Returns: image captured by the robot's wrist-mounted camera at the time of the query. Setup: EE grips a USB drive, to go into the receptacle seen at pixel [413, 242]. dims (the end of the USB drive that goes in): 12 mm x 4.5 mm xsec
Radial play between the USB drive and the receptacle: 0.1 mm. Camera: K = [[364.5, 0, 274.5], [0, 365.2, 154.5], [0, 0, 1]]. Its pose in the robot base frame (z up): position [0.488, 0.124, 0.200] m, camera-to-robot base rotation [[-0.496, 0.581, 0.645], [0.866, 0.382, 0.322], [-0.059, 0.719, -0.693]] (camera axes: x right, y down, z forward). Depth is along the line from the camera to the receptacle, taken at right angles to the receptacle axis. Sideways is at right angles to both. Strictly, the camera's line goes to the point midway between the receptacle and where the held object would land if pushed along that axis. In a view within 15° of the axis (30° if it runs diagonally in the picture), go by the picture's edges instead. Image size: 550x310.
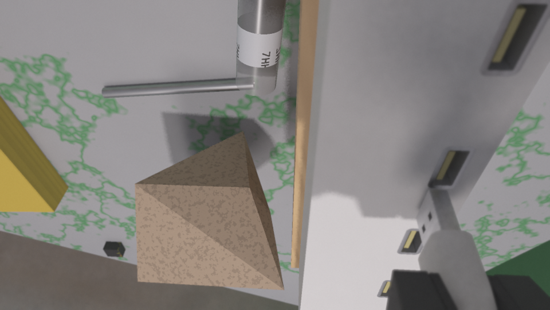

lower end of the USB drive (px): [430, 203]
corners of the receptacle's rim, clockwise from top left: [410, 230], [427, 231], [416, 252], [400, 252]
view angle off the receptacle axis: 60°
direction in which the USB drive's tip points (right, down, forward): [0.06, -0.72, 0.69]
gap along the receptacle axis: 2 mm
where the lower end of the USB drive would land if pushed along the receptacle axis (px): [429, 198]
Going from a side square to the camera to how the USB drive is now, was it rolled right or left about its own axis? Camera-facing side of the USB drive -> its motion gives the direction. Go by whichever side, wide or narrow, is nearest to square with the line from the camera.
right
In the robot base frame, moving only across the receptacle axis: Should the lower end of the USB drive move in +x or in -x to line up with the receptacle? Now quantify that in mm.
+x, 18 mm
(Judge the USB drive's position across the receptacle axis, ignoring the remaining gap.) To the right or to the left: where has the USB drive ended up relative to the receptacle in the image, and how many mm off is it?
To the right, 7 mm
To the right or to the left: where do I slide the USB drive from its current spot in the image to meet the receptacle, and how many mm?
To the left, 7 mm
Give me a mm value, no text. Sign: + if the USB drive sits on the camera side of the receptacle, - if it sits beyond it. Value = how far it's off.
20
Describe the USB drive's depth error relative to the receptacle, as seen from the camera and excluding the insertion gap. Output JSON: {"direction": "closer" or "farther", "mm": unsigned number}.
{"direction": "closer", "mm": 20}
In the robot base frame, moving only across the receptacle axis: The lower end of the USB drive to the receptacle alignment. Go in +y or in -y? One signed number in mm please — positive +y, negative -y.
12
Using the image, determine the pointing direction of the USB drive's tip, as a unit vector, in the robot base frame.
[0.00, 0.00, -1.00]
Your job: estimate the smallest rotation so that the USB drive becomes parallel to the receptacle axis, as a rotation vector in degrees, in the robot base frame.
[0, 0, 0]
